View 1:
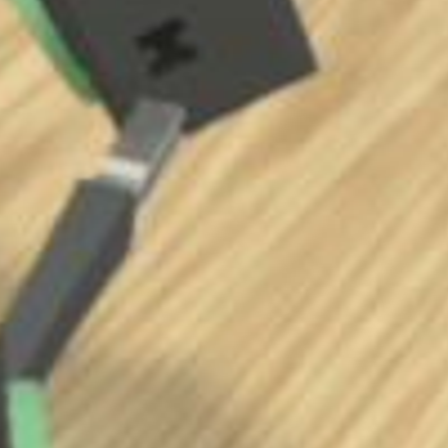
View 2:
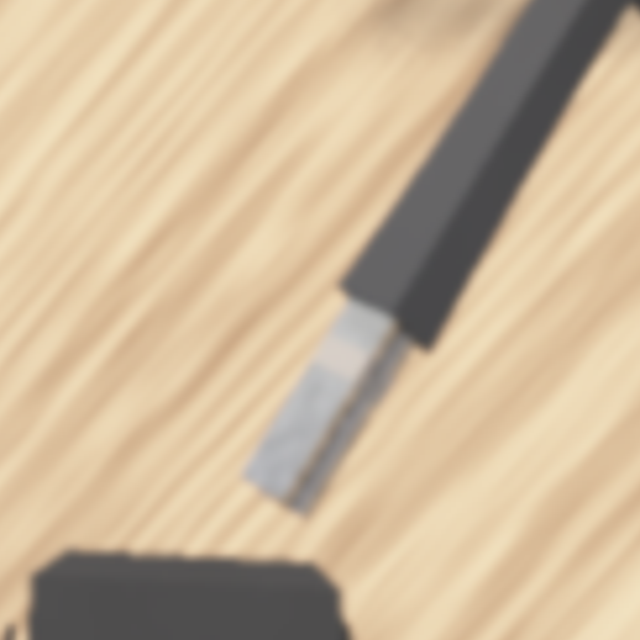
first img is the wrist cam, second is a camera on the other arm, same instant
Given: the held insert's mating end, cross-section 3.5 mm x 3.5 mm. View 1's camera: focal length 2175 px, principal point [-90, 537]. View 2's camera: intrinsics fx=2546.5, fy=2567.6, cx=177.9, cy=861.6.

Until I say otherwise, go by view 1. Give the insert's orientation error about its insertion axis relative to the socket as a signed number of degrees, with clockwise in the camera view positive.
29°
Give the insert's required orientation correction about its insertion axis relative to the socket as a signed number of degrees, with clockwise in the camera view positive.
-29°
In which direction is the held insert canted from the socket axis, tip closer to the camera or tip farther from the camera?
Closer
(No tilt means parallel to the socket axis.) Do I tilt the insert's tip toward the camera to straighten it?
No.
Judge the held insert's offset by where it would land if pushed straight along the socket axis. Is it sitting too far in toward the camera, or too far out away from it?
Too far out away from it
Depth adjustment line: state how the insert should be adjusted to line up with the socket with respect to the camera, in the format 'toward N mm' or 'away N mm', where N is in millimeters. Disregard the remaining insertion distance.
toward 3.4 mm
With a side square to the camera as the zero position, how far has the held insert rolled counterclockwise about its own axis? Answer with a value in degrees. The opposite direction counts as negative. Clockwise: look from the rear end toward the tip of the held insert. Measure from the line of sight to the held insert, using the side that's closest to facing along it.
23
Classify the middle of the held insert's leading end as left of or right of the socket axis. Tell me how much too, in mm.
Left, 1.6 mm
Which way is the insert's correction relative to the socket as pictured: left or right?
Right
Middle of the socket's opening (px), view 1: [167, 48]
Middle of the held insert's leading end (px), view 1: [162, 118]
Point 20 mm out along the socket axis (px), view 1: [195, 159]
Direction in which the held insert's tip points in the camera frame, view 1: [0.42, -0.70, 0.58]
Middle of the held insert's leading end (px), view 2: [273, 499]
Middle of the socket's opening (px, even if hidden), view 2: [226, 576]
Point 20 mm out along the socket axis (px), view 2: [246, 233]
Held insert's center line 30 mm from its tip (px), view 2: [543, 63]
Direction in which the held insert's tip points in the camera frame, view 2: [-0.53, 0.85, 0.03]
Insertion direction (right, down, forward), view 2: [-0.06, 1.00, -0.02]
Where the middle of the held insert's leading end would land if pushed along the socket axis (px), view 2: [268, 585]
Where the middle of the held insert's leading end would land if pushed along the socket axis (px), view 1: [156, 91]
